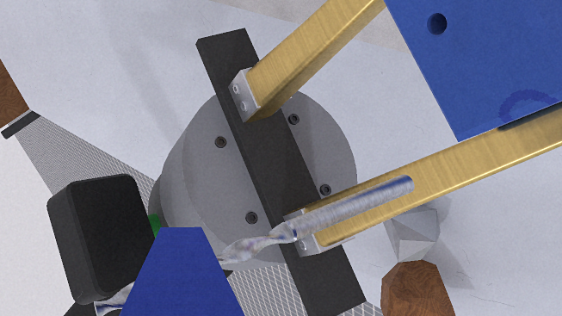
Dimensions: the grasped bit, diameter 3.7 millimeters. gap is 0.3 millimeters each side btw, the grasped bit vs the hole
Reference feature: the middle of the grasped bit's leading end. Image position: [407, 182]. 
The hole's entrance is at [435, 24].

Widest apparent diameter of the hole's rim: 22 px
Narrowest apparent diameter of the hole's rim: 20 px
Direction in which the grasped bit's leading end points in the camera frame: [0.89, -0.27, 0.36]
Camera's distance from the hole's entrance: 10.7 cm

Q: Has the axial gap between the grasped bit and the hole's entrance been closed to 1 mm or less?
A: No
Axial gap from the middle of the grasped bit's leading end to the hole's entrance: 0.0133 m
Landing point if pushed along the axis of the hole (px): [452, 164]
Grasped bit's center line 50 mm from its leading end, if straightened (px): [176, 277]

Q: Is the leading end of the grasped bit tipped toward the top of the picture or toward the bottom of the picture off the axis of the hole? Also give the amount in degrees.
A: Up, 0.9 degrees

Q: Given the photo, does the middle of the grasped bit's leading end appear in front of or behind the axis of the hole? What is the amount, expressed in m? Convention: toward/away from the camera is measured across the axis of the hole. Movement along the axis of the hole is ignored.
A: Behind, 0.0066 m

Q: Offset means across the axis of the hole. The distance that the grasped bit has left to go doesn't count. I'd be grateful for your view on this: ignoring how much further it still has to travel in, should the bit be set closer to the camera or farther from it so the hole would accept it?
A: closer

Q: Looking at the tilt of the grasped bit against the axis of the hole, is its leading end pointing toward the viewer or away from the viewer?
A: Toward

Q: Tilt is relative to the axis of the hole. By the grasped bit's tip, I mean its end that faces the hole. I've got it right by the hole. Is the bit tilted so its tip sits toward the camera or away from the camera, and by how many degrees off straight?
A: Tip toward the camera, 4.0°
